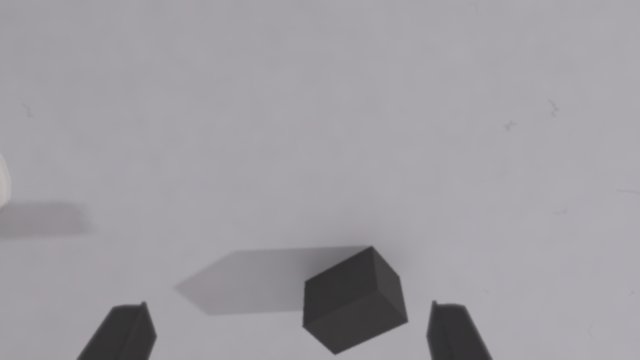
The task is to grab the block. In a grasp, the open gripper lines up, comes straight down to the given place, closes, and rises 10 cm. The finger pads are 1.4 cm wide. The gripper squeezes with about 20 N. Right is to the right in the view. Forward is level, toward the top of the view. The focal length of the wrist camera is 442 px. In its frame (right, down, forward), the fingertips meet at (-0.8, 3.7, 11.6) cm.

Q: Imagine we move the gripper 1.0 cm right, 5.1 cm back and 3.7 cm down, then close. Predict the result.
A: It slips out as the fingers close.
